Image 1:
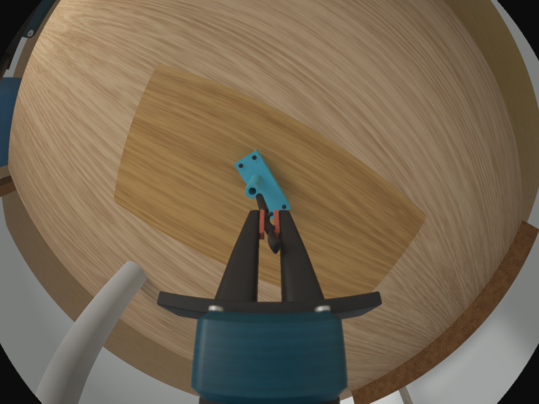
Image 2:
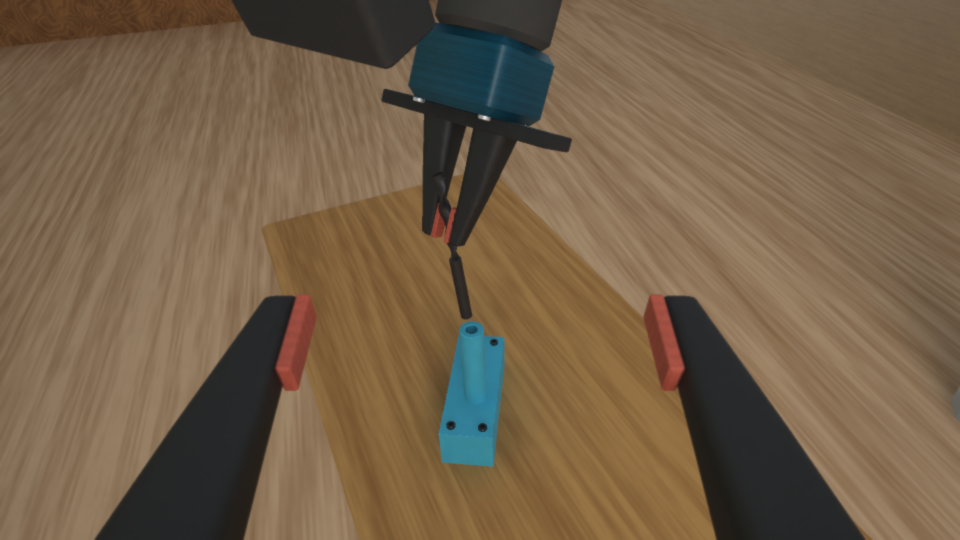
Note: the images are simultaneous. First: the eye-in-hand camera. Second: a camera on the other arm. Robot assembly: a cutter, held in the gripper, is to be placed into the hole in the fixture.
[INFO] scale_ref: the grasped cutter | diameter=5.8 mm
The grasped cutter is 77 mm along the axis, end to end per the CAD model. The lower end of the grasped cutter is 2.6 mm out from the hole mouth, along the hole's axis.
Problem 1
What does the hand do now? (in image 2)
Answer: Tilt the cutter's back end 6 deg right and 5 deg closer to the camera, pivoting on its leading end. Shift the cutter 1.9 mm right and 6.3 mm closer to the camera. Then slide it straight in.
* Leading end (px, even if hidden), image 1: (259, 196)
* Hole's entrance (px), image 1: (252, 191)
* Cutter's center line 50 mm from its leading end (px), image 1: (268, 222)
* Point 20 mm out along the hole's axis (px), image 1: (249, 198)
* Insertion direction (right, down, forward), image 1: [0.00, -0.30, 0.95]
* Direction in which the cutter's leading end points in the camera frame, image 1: [-0.14, -0.30, 0.94]
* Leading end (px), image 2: (466, 316)
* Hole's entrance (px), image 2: (471, 329)
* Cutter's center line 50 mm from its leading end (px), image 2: (448, 228)
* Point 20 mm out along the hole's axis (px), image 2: (469, 297)
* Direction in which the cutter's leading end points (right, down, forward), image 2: [0.15, 0.83, 0.53]
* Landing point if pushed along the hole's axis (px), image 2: (467, 320)
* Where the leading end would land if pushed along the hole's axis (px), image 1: (259, 195)
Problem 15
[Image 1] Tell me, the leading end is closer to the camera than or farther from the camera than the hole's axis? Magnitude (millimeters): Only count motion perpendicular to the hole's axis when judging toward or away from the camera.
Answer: Farther, 2.0 mm
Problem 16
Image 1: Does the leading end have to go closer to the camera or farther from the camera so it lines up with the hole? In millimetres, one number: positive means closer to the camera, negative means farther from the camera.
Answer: 2.0
